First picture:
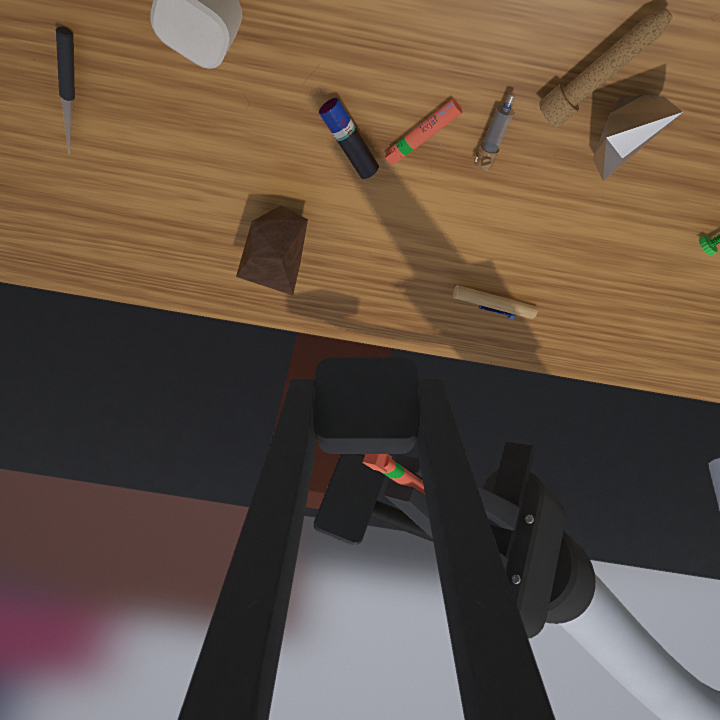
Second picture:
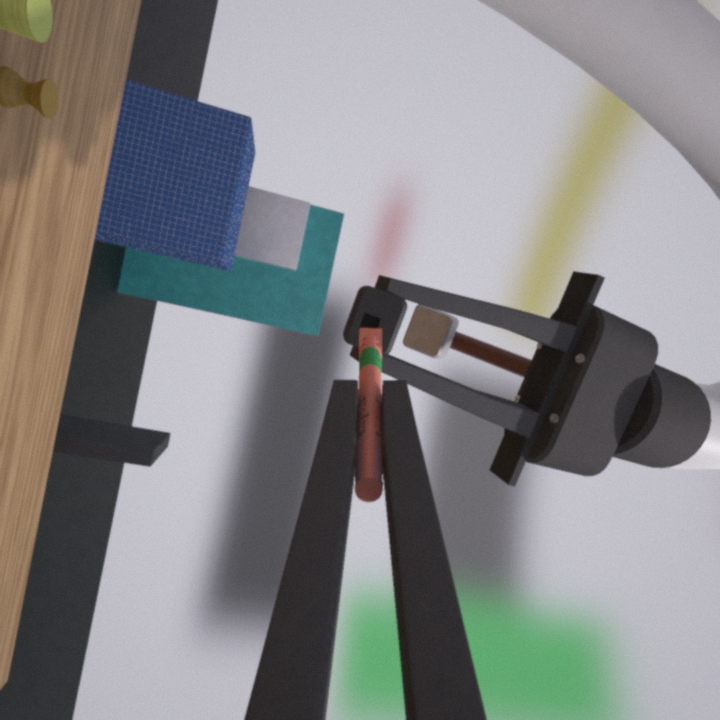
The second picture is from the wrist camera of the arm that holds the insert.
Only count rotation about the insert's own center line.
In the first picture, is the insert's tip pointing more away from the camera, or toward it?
Toward
